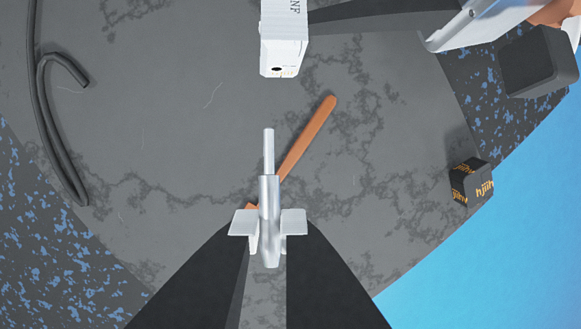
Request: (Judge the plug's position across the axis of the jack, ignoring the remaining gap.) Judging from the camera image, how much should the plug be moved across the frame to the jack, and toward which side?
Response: 3 mm toward the right

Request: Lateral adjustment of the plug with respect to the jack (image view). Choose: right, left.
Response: Right

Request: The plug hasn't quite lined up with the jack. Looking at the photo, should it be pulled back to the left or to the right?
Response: It should be pulled back to the right.
